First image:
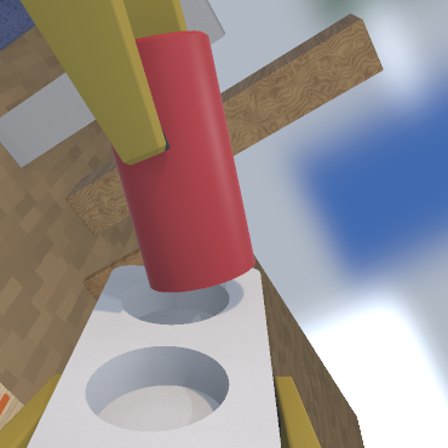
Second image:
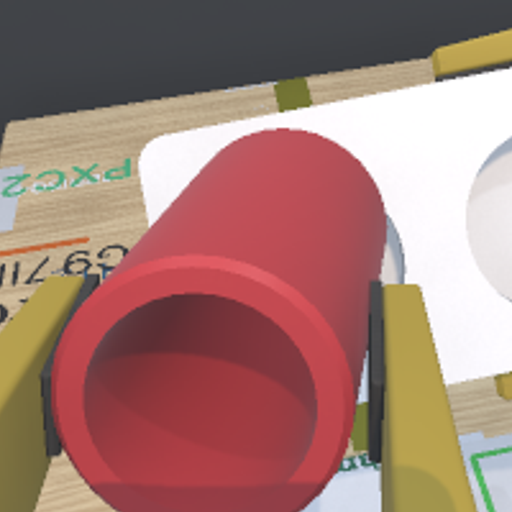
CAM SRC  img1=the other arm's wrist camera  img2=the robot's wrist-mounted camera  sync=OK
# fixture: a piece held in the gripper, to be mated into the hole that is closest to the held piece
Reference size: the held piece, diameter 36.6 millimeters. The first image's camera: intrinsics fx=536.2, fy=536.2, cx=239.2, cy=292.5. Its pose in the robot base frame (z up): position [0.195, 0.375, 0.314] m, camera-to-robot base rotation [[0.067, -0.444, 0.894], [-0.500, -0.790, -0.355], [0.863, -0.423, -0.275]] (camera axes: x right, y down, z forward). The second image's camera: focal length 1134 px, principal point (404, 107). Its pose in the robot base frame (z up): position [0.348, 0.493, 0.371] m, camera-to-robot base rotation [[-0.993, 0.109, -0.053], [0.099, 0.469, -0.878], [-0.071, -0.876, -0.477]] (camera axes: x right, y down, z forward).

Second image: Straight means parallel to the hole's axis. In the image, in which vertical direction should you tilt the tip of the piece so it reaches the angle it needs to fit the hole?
Down
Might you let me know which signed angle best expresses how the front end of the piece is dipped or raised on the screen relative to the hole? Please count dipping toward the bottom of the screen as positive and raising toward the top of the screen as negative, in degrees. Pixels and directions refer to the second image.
-14.1°
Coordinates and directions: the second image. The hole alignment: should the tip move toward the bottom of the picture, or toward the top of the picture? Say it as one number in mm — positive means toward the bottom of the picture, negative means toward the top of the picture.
9
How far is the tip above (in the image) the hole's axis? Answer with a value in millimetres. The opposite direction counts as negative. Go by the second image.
9
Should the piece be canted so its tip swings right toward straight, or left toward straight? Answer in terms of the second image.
Left
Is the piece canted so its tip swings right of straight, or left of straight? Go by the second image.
Right
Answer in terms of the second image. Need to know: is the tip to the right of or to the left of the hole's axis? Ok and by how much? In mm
left, 3 mm
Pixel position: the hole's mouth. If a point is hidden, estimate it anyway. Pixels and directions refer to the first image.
(175, 298)
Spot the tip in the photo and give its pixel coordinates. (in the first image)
(202, 272)
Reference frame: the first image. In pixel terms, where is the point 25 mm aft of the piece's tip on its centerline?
(185, 200)
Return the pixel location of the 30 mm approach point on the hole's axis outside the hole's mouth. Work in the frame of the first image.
(172, 214)
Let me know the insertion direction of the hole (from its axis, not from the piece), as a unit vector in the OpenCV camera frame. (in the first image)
[-0.02, 0.89, 0.45]
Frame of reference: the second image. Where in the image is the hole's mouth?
(307, 270)
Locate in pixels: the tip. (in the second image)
(286, 227)
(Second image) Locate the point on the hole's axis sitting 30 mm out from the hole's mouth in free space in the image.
(299, 287)
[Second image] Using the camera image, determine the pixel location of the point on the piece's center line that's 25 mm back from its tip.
(263, 273)
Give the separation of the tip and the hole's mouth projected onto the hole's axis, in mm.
9 mm
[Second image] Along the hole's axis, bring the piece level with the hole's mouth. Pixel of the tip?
(288, 224)
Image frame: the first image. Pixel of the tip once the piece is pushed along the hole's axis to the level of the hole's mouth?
(202, 296)
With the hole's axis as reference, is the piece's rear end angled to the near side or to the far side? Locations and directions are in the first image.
far side
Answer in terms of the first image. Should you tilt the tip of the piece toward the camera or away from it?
away
